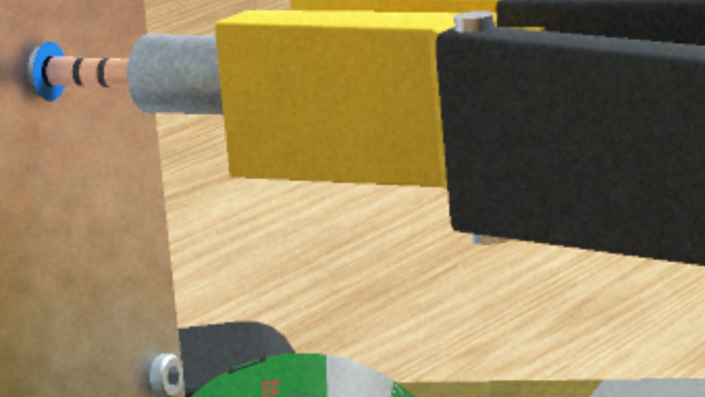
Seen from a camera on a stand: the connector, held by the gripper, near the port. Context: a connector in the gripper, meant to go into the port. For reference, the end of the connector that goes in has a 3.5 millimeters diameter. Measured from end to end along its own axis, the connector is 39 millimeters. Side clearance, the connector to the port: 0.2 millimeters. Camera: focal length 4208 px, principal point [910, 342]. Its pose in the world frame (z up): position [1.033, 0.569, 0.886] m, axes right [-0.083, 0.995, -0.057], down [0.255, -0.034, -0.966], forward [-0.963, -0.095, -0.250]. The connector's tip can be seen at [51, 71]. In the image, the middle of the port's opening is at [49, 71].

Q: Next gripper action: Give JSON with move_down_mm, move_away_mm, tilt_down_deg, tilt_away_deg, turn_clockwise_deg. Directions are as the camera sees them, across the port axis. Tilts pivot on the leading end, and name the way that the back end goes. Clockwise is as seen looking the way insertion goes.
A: {"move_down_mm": 0.0, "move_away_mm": 0.0, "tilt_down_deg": 0, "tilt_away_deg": 0, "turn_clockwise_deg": 0}

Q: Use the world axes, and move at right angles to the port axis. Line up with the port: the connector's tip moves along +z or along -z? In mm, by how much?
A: 0 mm

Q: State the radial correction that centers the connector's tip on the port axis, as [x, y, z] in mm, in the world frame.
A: [0.0, 0.0, 0.0]

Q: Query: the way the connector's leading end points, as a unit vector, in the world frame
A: [-0.29, -0.96, 0.00]

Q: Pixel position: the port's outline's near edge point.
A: [41, 71]

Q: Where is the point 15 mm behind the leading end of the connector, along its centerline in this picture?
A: [155, 73]

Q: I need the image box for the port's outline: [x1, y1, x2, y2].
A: [41, 55, 58, 86]

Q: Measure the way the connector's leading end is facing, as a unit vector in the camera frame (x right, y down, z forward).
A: [-0.93, -0.04, 0.37]

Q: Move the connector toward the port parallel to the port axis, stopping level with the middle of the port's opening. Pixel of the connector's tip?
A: [50, 71]
